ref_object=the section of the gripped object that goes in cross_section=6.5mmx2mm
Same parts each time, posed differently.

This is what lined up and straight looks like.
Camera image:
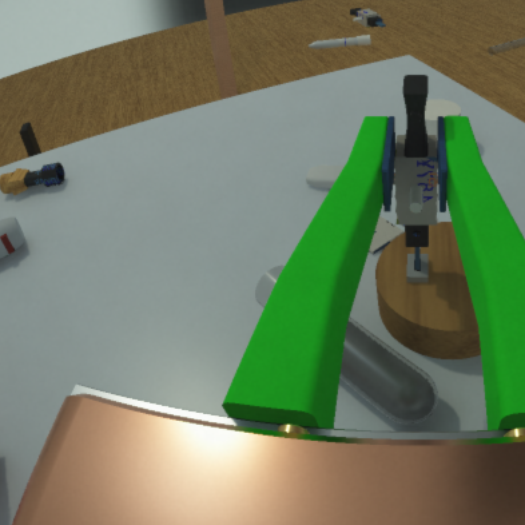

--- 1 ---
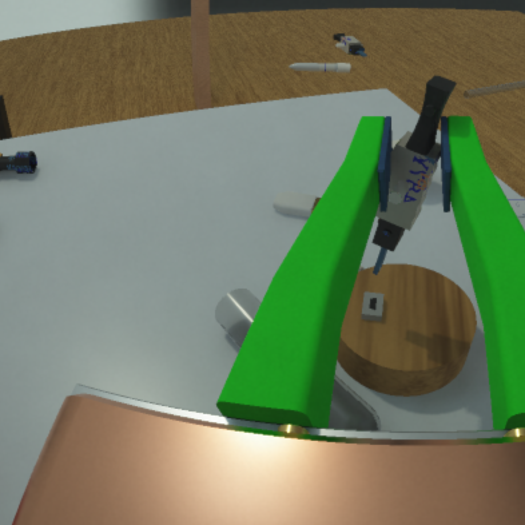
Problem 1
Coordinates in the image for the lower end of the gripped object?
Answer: (376, 270)

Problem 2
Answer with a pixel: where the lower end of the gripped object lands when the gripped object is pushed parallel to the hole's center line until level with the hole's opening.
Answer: (372, 308)

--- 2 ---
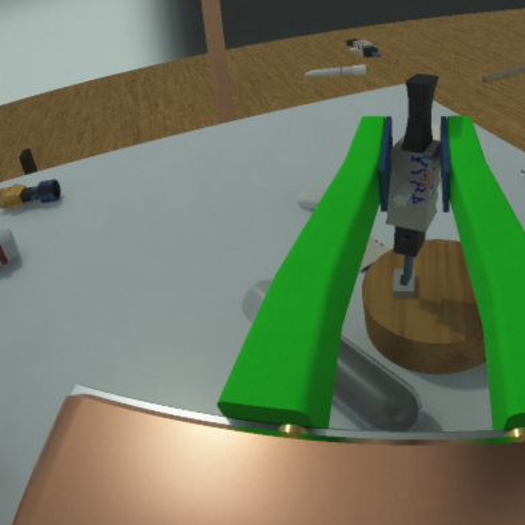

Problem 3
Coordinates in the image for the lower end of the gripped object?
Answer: (406, 280)

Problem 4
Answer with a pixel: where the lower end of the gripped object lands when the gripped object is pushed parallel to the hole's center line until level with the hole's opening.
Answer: (407, 291)

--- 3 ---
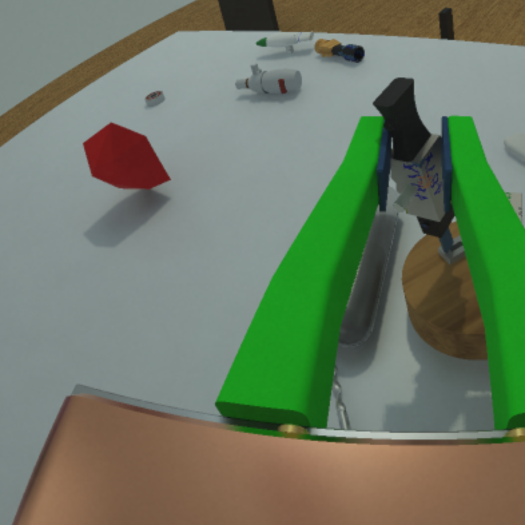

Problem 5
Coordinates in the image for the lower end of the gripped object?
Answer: (448, 247)

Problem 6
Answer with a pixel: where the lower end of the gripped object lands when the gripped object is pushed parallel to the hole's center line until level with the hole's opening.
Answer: (448, 250)

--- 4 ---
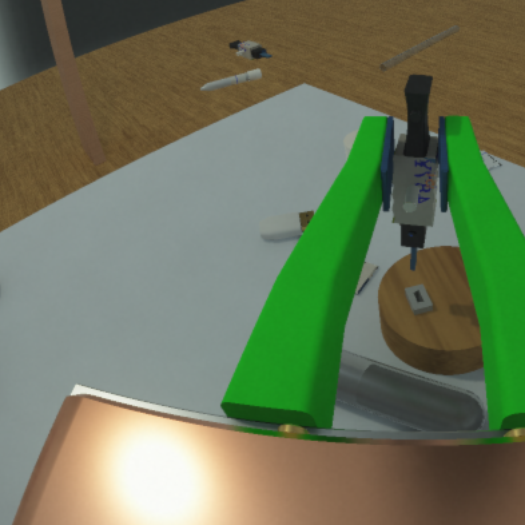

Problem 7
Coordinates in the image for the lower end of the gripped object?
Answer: (413, 265)

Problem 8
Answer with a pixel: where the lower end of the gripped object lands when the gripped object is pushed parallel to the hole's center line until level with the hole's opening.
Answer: (414, 297)

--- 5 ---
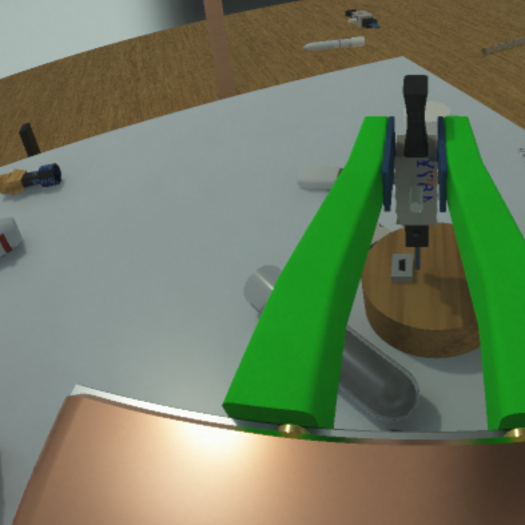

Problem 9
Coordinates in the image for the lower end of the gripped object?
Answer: (417, 264)

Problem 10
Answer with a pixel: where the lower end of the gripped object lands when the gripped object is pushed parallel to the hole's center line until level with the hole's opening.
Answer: (417, 268)
